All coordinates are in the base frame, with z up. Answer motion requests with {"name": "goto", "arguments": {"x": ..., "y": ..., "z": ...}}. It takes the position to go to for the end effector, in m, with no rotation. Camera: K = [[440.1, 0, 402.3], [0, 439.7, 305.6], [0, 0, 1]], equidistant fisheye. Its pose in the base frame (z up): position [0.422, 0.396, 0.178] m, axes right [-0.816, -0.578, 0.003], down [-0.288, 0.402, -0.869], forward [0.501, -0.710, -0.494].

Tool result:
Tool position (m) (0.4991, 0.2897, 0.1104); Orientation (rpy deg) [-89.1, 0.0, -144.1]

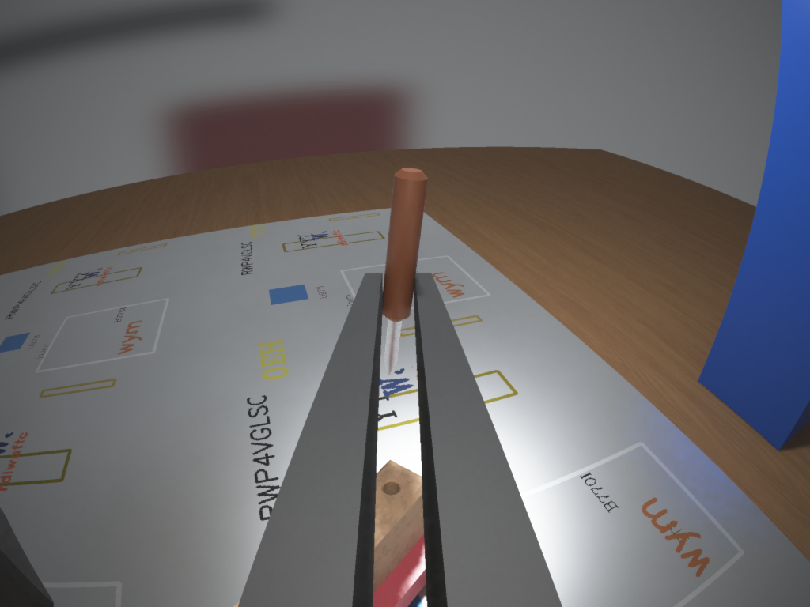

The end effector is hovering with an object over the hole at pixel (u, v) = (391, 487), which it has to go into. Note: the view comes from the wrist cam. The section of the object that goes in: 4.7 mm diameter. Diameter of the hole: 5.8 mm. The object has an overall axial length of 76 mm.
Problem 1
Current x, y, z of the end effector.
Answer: (0.4991, 0.2897, 0.1104)
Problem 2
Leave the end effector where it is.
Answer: {"name": "goto", "arguments": {"x": 0.4991, "y": 0.2897, "z": 0.1104}}
